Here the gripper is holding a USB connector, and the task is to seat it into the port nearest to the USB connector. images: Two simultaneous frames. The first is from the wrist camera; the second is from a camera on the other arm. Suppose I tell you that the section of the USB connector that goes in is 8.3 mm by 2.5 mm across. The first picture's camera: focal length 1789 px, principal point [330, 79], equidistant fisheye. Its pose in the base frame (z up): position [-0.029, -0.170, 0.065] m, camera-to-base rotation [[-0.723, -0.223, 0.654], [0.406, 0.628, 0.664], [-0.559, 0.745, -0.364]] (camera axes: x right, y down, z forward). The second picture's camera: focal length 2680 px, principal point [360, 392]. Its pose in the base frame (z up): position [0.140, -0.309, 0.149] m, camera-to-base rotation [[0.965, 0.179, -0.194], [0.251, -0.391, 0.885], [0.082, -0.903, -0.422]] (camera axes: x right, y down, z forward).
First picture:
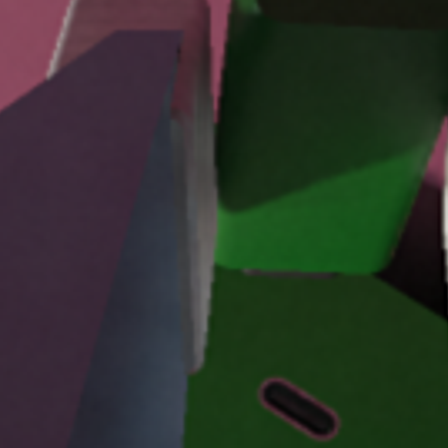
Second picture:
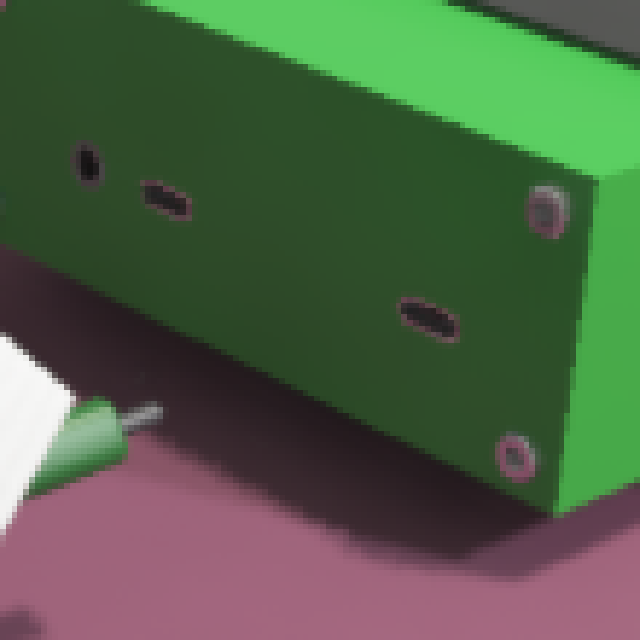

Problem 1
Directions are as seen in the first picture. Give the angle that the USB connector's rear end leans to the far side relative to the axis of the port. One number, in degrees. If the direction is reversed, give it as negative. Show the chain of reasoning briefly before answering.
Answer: If it were straight, the USB connector would be seen about 20° from end-on
It's seen about 22° from end-on
Its rear end leans 22 - 20 = 2° to the far side, so its tip points to the near side
Final answer: +2
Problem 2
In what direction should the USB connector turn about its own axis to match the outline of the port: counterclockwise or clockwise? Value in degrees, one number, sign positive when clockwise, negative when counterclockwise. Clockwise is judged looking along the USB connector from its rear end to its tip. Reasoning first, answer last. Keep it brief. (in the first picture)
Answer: Across its tip, its midline runs from [239, 261] to [340, 265]
Matched to the port, that would run from [248, 236] to [332, 291]
So it's rolled about 34° counterclockwise
Final answer: +34
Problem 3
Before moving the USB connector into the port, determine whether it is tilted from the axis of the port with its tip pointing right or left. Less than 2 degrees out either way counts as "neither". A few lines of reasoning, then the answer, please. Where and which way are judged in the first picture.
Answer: Tip at [290, 263]
30 mm back along its center line: [331, 98]
If it were straight, that would be at [280, 107]
The difference has a component of 51.1 px right
At about 15.28 px/mm, that's 51.1 / 15.28 = 3.3 mm
Its rear end leans asin(3.3 / 30) = 6° that way, so its tip points left
Final answer: Left
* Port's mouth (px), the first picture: [298, 408]
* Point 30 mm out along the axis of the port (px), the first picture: [293, 319]
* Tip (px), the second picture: [143, 418]
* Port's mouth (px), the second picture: [429, 318]
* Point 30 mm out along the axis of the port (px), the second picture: [243, 383]
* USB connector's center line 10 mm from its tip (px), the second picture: [65, 447]
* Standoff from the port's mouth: 44.5 mm
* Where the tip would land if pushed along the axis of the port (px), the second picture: [428, 318]
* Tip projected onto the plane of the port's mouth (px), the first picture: [299, 409]
